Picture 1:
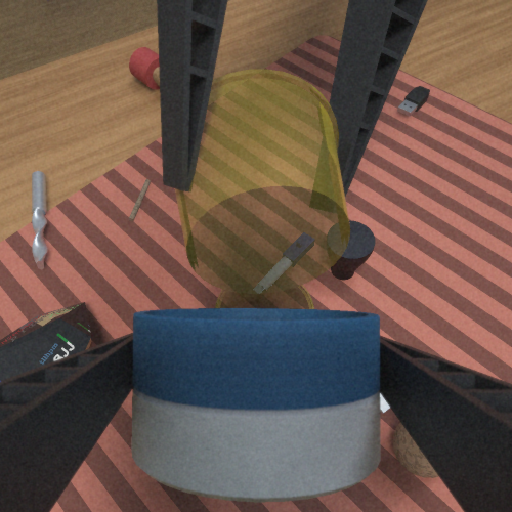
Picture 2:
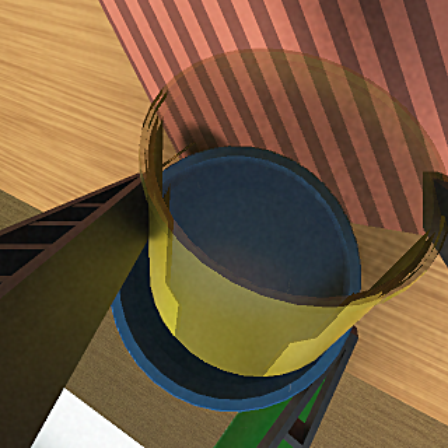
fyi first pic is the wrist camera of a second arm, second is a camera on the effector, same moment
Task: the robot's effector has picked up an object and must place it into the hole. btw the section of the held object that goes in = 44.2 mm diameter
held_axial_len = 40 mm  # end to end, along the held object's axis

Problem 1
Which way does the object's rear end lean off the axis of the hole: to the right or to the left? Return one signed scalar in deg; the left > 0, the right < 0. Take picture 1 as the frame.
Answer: +8
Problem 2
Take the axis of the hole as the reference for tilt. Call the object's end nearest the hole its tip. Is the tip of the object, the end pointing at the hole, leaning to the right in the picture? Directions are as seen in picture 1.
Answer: Yes
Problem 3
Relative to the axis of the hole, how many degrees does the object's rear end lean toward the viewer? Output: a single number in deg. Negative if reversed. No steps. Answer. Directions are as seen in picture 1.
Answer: -34
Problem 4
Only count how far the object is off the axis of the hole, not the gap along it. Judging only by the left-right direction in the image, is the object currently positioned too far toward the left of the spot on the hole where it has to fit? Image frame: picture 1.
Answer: No
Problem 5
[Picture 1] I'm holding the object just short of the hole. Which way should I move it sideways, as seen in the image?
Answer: Left.
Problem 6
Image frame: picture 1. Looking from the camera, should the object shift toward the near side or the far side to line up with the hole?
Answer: Near side
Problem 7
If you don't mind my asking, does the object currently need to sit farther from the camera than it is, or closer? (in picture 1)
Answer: closer
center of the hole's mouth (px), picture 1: (255, 312)
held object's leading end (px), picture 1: (268, 247)
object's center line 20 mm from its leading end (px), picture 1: (259, 195)
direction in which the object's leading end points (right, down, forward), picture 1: [0.09, 0.80, -0.59]
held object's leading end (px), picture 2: (252, 271)
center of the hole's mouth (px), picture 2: (234, 271)
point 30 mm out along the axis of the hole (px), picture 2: (223, 279)
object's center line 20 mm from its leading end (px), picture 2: (273, 220)
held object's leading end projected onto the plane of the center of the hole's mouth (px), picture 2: (255, 267)
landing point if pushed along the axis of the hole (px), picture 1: (268, 312)
